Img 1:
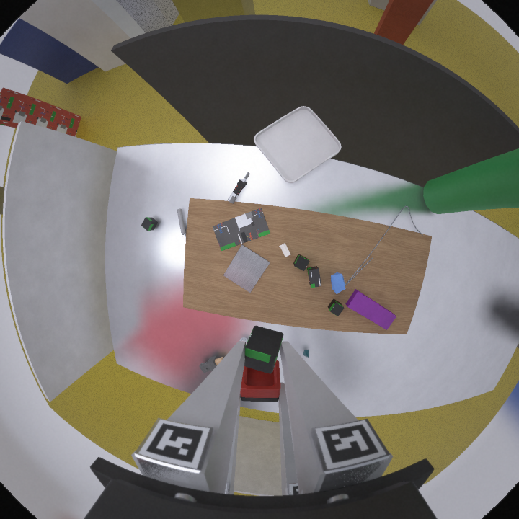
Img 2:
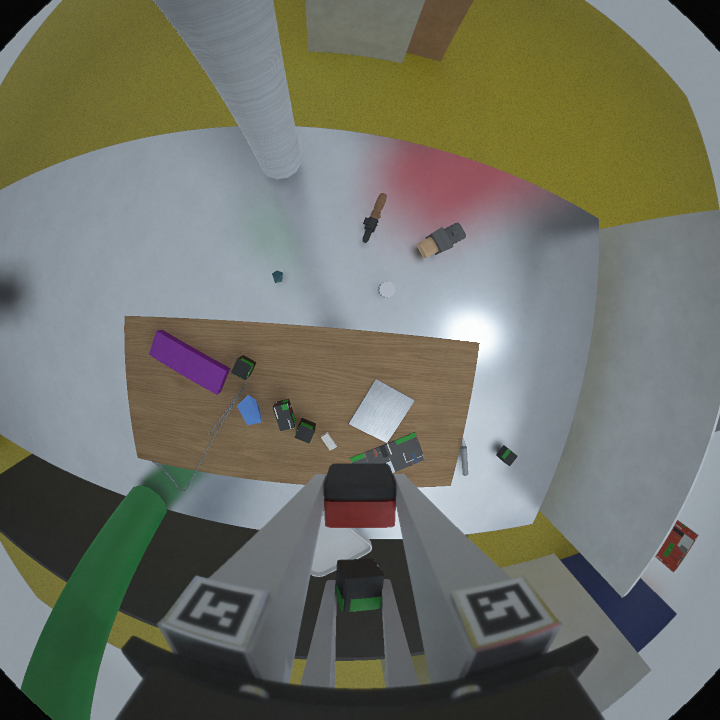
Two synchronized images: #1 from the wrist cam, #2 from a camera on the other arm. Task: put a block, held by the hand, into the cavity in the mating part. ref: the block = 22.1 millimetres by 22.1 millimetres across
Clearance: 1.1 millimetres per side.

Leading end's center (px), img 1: (261, 358)
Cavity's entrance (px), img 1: (260, 373)
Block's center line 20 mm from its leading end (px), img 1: (264, 343)
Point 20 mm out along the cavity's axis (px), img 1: (261, 359)
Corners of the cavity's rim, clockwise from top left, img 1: (247, 363), (273, 363), (274, 384), (245, 383)
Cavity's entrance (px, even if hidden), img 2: (359, 512)
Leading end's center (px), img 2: (359, 567)
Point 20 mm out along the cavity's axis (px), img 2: (359, 542)
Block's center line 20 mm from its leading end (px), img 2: (357, 595)
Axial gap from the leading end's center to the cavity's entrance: 32 mm
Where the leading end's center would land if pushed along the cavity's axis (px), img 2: (359, 521)
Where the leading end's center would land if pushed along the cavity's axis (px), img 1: (260, 381)

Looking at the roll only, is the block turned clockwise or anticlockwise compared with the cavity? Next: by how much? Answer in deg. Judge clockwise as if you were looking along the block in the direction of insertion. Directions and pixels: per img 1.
Clockwise, 15°

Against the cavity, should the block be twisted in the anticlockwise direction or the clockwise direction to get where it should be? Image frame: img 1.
anticlockwise

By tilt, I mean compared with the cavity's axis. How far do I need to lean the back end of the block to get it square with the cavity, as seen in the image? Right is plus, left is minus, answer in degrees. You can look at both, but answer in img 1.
-5°

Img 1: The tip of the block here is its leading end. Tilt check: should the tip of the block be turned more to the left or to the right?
right

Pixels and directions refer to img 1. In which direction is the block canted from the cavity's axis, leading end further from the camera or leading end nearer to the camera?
Further

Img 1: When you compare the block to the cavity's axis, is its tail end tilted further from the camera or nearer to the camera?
Nearer

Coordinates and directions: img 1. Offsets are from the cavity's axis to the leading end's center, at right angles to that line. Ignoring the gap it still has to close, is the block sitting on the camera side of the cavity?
Yes

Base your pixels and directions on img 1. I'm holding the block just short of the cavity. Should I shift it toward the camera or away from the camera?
I should shift it away from the camera.

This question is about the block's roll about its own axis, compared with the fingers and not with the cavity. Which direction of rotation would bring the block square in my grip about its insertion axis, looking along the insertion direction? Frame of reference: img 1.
Counterclockwise

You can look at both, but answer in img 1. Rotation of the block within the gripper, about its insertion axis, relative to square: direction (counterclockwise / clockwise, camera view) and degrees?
clockwise, 15°
